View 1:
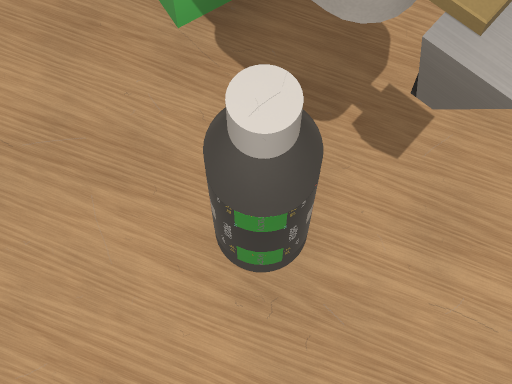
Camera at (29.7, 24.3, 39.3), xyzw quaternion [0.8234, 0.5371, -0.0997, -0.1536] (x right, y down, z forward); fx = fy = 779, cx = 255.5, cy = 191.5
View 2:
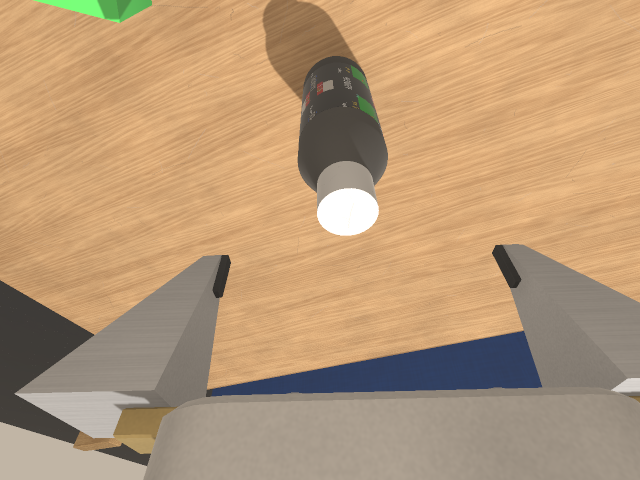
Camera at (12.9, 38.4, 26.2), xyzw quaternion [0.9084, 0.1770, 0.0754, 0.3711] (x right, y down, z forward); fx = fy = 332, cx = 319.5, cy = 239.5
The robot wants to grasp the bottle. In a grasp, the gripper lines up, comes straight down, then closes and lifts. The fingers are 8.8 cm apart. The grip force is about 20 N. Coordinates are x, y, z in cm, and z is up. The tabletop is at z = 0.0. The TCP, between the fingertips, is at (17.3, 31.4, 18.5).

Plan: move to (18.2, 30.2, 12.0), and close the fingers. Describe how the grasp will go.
It's held firmly, and lifts cleanly.
